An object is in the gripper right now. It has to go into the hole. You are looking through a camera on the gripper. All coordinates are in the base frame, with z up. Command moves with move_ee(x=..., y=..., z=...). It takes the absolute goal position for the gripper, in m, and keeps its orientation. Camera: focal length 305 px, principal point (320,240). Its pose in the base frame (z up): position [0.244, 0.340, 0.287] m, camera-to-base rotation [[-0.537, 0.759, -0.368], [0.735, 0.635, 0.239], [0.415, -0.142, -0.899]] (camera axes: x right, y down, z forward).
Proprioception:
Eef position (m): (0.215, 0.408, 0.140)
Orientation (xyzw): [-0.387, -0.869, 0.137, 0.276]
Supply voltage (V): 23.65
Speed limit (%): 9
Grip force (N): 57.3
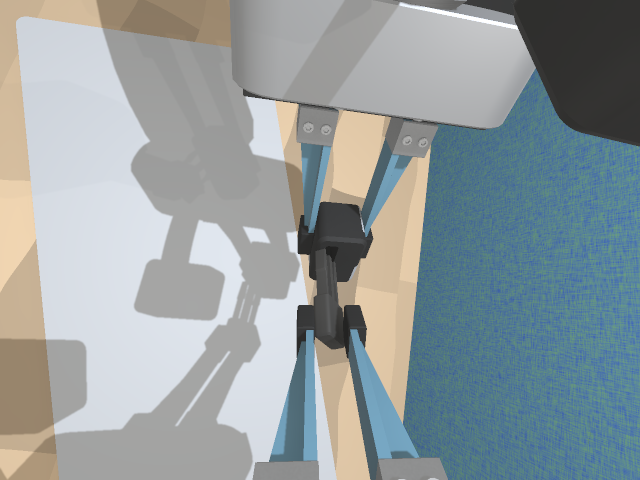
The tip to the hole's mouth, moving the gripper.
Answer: move_ee(x=0.213, y=0.410, z=0.140)
